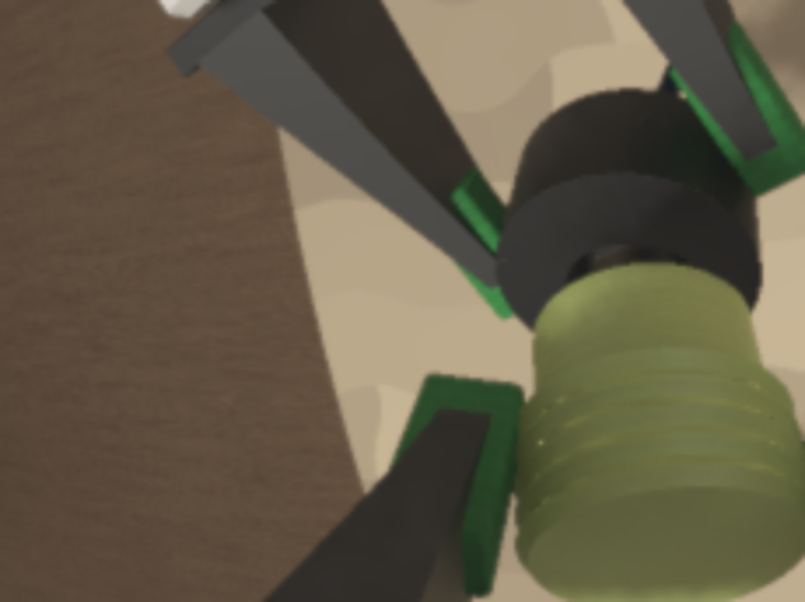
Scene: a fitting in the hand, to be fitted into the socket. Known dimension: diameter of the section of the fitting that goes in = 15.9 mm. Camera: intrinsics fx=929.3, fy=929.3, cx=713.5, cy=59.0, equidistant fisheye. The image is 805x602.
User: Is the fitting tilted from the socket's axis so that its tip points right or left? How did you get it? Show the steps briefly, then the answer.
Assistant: Tip at (637, 290)
30 mm back along its center line: (664, 502)
If it were straight, that would be at (622, 496)
The difference has a component of 42.2 px right
At about 10.06 px/mm, that's 42.2 / 10.06 = 4.2 mm
Its tail end leans asin(4.2 / 30) = 8° that way, so its tip points left
Final answer: Left
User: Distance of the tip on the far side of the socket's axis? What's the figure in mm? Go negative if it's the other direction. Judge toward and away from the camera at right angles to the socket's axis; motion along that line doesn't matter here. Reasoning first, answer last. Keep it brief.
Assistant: Tip at (637, 290), socket at (623, 288)
Gap along the axis ≈ 15.5 mm
Pushed straight in, it lands at (643, 209)
Its miss has a component of 80.5 px towards the camera
Scale that way ≈ 5.26 px/mm
Offset = 80.5 / 5.26 = 15.3 mm
Final answer: -15.3
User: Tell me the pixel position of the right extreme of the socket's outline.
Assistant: (682, 293)
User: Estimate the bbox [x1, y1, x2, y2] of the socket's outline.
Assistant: [565, 245, 682, 328]
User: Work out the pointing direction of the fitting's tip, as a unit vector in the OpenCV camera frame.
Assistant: [-0.15, -0.54, 0.83]
